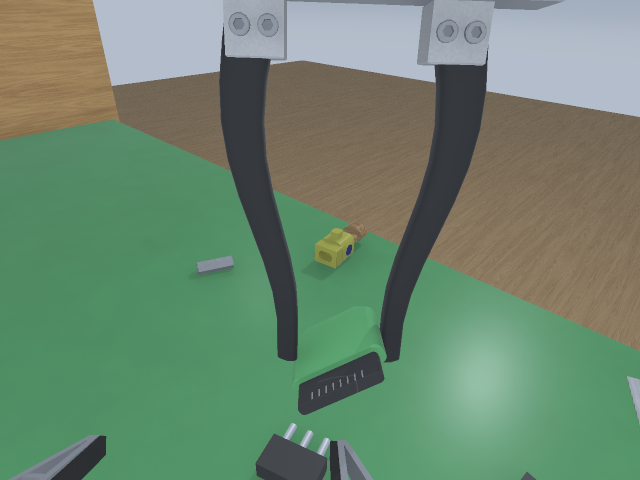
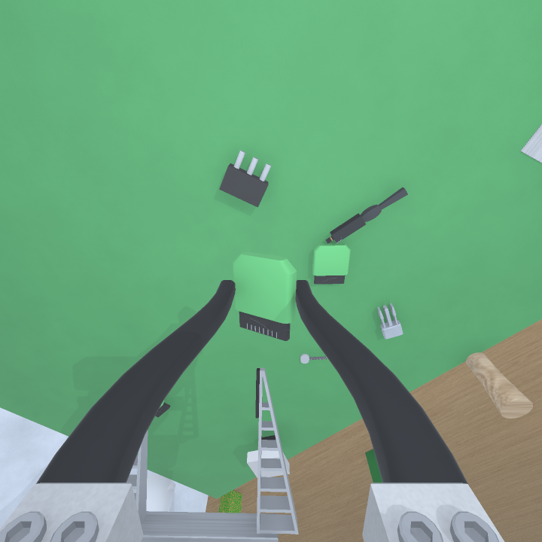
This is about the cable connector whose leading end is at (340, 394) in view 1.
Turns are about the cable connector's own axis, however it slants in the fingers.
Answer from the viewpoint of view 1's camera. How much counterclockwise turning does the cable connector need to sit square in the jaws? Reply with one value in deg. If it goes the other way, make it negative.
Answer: -30

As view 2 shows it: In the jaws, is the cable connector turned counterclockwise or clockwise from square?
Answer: Clockwise

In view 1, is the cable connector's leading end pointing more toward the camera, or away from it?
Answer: Toward
